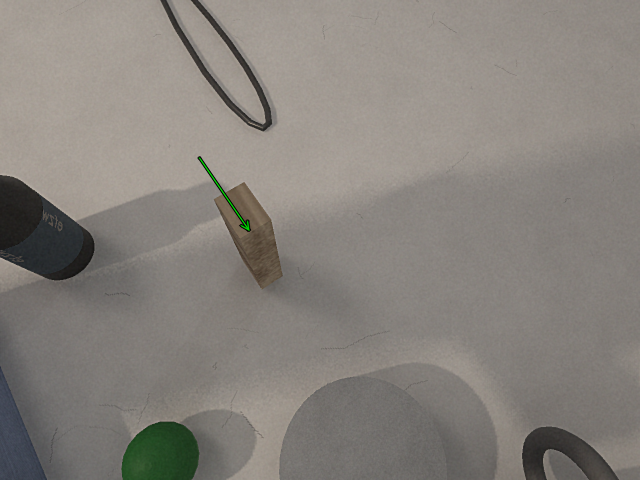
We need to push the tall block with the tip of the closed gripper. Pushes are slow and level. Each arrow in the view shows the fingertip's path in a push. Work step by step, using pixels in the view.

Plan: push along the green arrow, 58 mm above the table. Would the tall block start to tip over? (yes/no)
Center of mass: [254, 244]
Path: [199, 157] to [248, 229]
The push is 58 mm up, and the edge of the base is 12 mm past the center of mass.
Tipping takes table friction over about 0.2, and most tables have more.
Answer: yes
